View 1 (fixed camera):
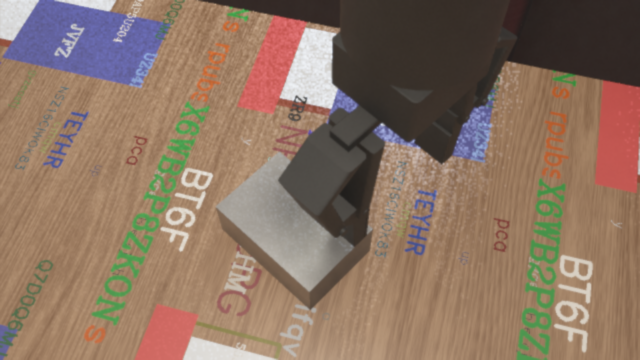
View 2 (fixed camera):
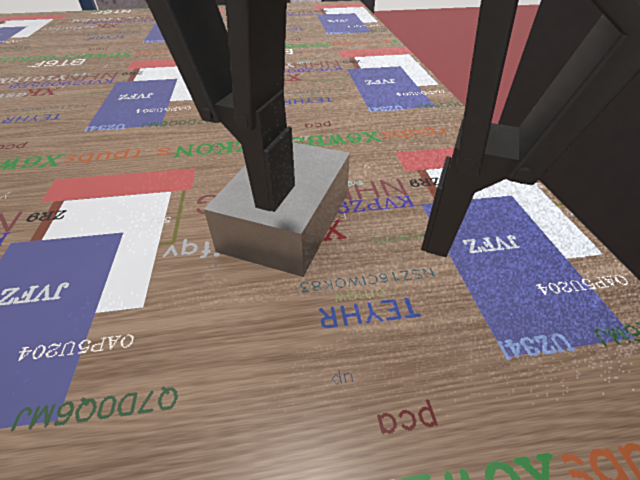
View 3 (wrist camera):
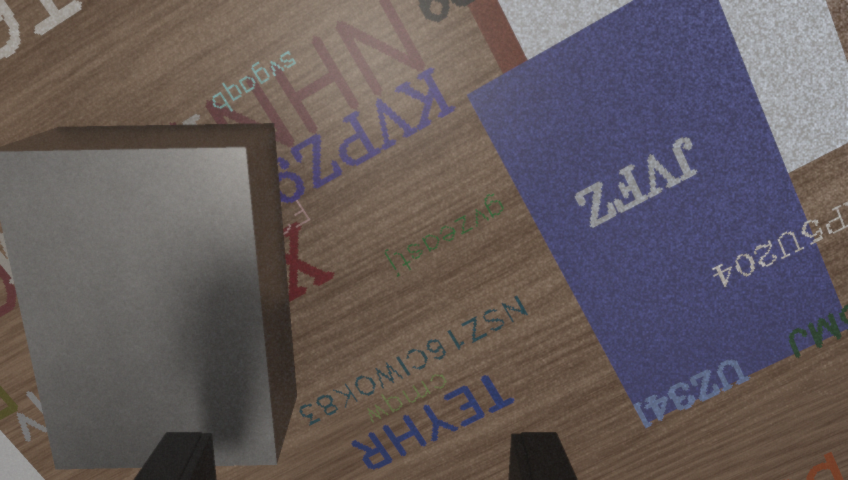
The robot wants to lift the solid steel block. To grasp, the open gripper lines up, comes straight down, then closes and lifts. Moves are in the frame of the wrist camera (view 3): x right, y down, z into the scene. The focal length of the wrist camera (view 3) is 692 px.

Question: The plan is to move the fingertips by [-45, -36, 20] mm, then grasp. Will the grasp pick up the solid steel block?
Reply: Yes
